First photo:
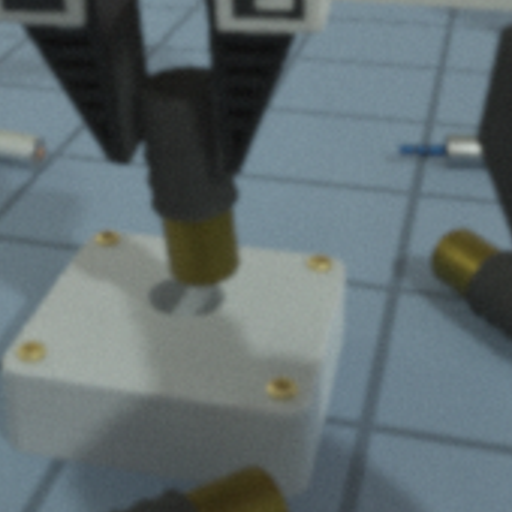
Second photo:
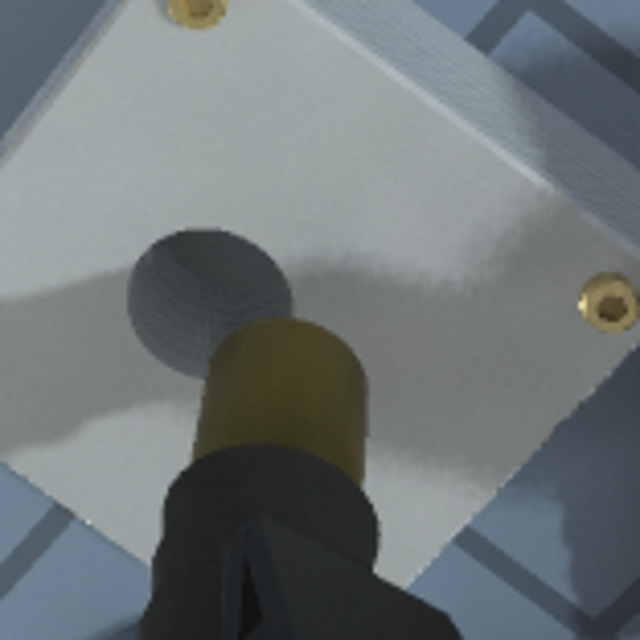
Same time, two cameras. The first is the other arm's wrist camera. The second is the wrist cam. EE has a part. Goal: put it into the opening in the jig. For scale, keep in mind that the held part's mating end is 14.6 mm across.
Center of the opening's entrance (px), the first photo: (186, 296)
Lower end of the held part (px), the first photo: (204, 267)
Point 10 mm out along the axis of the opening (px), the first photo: (186, 254)
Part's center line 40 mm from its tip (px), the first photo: (178, 87)
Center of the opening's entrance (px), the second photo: (209, 305)
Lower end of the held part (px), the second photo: (287, 379)
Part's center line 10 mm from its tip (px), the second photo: (277, 468)
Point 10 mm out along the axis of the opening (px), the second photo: (193, 368)
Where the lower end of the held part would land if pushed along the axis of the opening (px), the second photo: (299, 306)
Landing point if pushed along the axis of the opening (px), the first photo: (205, 316)
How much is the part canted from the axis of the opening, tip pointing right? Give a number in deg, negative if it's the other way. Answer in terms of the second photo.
-2
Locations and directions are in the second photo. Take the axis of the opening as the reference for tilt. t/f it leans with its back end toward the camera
false
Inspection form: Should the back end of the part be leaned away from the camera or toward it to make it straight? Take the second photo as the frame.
The back end should be leaned 7° toward the camera.
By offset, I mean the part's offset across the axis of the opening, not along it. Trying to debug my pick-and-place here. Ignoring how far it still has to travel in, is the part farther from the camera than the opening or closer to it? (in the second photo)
Closer
